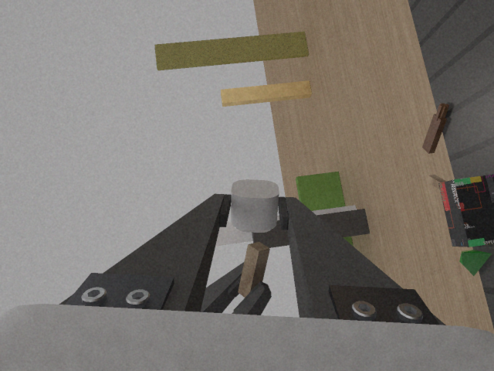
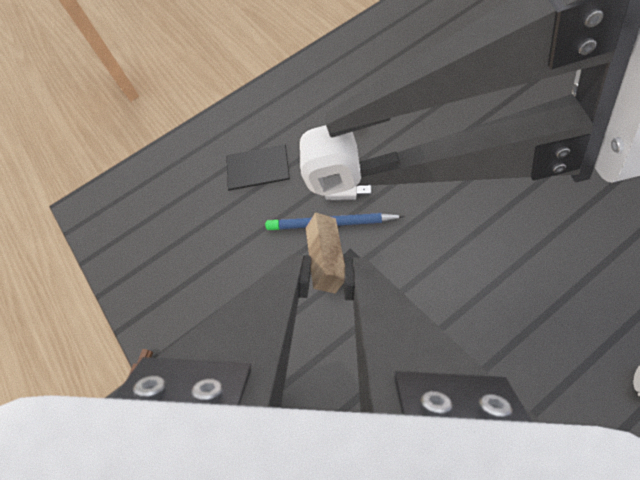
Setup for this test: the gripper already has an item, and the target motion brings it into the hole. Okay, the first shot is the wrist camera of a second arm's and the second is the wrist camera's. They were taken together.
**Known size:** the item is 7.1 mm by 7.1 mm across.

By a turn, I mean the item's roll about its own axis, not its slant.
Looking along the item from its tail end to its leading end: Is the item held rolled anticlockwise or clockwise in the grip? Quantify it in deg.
25 degrees clockwise
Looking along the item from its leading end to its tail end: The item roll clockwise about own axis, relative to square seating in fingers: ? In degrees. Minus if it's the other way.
-25
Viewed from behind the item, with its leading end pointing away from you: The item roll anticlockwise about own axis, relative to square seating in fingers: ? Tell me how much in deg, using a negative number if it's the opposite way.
-25
